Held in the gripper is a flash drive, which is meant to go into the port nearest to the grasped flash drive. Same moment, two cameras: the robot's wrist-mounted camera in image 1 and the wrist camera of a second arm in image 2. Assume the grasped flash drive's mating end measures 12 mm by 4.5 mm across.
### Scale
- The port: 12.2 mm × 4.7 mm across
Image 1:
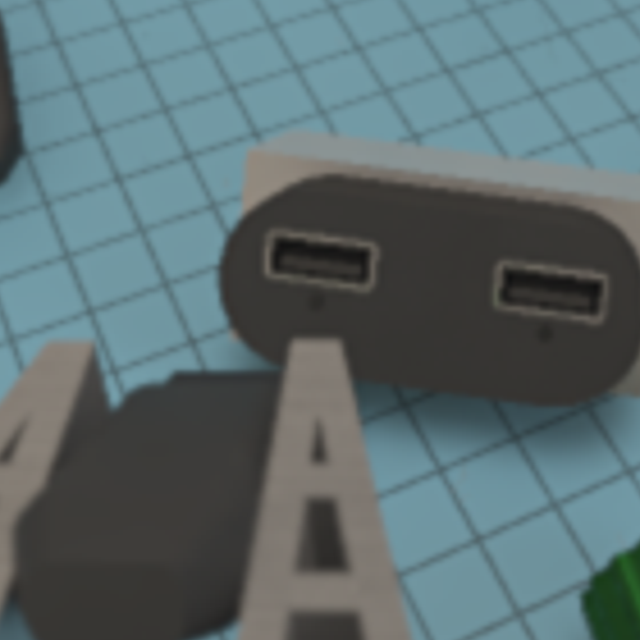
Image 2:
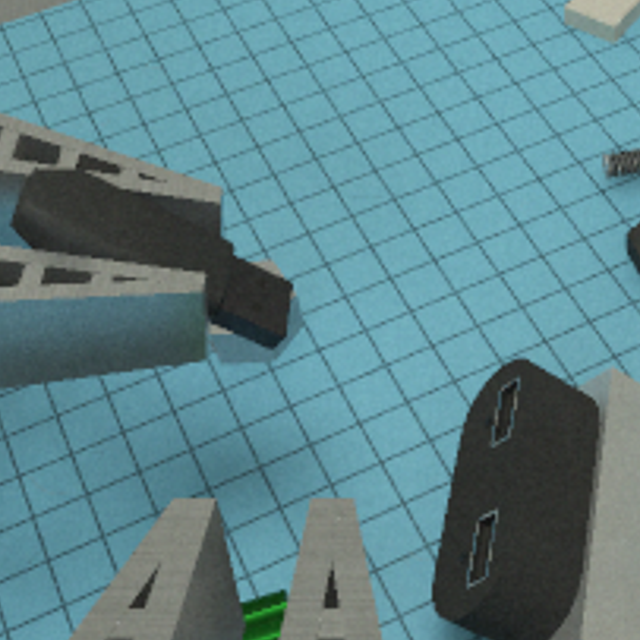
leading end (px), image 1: (240, 393)
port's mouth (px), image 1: (320, 260)
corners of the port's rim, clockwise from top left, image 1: (272, 234), (372, 247), (368, 286), (268, 272)
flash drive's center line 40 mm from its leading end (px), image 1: (120, 582)
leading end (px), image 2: (283, 316)
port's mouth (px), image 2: (505, 412)
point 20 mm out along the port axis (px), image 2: (414, 361)
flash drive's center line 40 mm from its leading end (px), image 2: (46, 207)
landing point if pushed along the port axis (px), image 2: (492, 430)
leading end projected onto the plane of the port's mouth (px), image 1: (337, 290)

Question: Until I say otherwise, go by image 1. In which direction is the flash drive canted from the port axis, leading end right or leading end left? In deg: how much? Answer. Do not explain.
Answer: left, 5°

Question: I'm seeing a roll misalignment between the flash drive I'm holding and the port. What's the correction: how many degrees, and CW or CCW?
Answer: 7° CW

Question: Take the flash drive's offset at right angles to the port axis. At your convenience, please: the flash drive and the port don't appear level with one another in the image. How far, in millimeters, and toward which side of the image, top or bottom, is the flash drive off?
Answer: Toward the bottom, 3.7 mm

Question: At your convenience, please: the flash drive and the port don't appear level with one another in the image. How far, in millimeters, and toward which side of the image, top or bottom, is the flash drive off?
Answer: Toward the bottom, 3.7 mm

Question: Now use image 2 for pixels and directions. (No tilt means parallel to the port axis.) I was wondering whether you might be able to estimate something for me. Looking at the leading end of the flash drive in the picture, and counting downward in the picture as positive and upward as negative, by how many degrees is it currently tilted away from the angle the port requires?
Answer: -4°

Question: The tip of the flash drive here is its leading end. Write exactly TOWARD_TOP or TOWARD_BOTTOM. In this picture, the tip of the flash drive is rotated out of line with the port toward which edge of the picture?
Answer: TOWARD_TOP
